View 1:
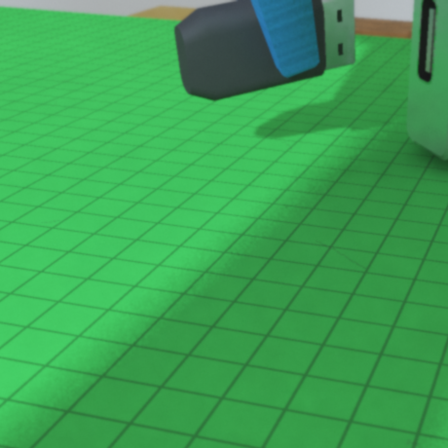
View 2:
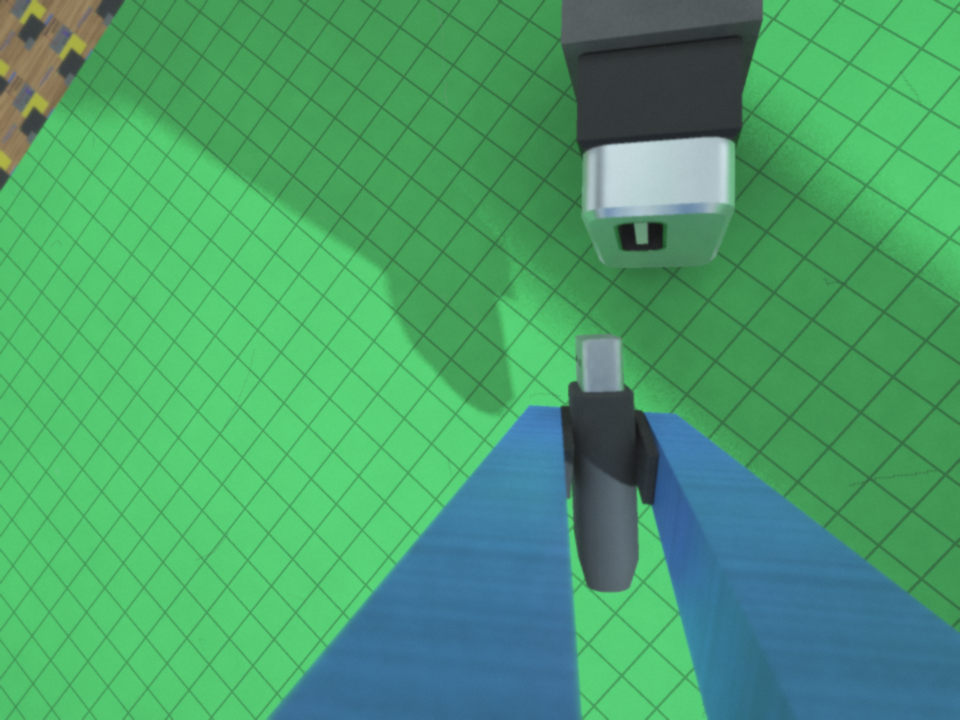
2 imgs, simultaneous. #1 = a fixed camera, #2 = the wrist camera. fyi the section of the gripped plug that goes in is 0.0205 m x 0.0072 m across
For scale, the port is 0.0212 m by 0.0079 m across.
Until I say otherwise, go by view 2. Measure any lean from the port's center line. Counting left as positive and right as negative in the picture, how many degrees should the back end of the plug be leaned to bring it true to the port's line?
3°

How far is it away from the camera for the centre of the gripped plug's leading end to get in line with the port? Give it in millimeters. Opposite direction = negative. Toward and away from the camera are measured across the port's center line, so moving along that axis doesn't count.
3.2

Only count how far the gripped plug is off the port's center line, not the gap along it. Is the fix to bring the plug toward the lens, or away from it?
Away from the lens, 3.2 mm.

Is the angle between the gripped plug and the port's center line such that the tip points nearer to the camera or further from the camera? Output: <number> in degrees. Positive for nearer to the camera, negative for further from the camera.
8

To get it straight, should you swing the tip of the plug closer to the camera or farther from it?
farther

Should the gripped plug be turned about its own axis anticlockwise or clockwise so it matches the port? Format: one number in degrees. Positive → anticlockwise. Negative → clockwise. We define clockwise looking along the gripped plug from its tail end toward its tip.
10

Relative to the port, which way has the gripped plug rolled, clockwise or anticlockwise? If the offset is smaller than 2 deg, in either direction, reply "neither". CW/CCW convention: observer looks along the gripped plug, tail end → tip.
Clockwise
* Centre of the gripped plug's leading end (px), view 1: [349, 24]
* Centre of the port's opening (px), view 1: [426, 40]
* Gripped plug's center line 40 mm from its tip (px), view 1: [202, 56]
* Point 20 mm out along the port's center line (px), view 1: [357, 44]
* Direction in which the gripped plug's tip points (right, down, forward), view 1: [0.90, -0.28, 0.35]
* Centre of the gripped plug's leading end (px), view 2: [596, 336]
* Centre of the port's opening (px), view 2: [641, 237]
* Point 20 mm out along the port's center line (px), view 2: [639, 343]
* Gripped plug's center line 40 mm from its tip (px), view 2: [604, 546]
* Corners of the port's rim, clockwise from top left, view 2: [616, 223], [663, 221], [662, 249], [622, 251]
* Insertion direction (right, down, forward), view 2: [0.03, -1.00, 0.06]
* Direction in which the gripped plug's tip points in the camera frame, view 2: [-0.05, -1.00, -0.08]
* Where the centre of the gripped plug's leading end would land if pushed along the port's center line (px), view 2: [598, 234]
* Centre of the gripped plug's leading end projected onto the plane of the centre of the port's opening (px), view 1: [414, 22]
